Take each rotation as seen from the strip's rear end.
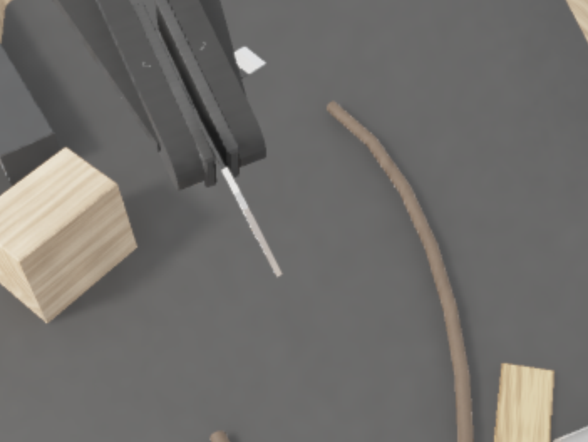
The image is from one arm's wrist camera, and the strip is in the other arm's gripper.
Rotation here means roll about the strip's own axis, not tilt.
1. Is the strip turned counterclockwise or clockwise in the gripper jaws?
Clockwise

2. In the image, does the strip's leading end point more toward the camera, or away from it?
Toward

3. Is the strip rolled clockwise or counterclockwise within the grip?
Clockwise
